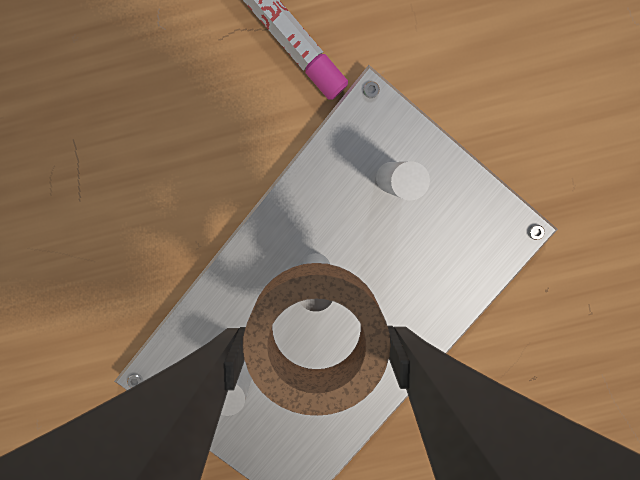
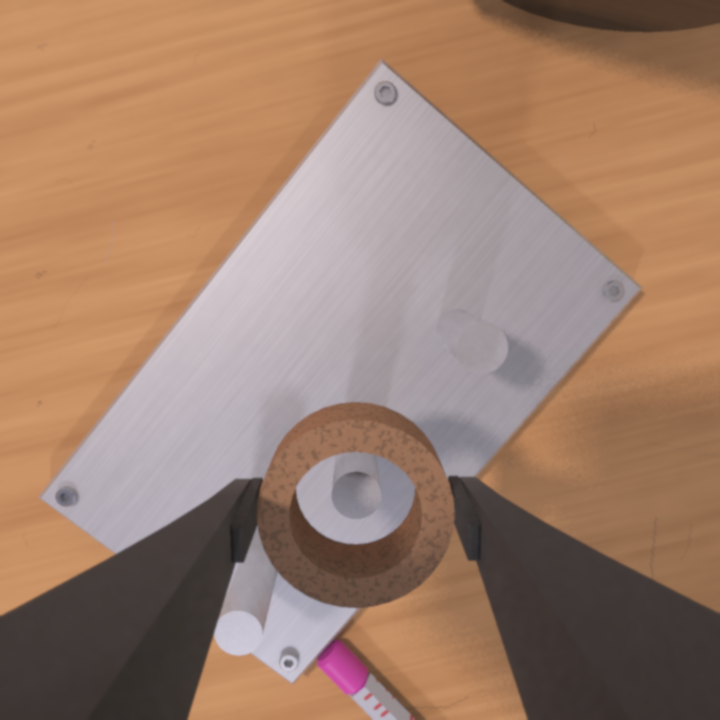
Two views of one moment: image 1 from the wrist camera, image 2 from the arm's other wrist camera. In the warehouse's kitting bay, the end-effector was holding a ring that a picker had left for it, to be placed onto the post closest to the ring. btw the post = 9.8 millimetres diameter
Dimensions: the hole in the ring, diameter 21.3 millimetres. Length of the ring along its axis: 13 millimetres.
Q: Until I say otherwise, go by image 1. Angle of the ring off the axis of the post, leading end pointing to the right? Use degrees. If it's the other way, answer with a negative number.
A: 0.0
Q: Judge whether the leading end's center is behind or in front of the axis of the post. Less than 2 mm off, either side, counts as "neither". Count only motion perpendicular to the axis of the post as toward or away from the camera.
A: Behind
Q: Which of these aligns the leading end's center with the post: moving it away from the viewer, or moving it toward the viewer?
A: Toward
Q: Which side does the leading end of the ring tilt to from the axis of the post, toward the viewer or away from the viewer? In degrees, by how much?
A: 0.2° away
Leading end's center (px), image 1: [316, 327]
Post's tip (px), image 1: [315, 293]
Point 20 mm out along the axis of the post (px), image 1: [315, 316]
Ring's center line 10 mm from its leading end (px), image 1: [316, 341]
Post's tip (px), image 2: [356, 495]
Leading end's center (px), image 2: [355, 487]
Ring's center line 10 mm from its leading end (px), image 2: [355, 508]
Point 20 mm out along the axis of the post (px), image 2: [356, 537]
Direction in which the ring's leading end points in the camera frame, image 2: [-0.01, -0.16, 0.99]
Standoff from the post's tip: 0.0109 m
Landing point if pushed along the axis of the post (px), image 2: [355, 468]
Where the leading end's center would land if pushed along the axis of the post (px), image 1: [316, 313]
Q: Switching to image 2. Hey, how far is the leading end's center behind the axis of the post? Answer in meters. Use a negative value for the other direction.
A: -0.0055
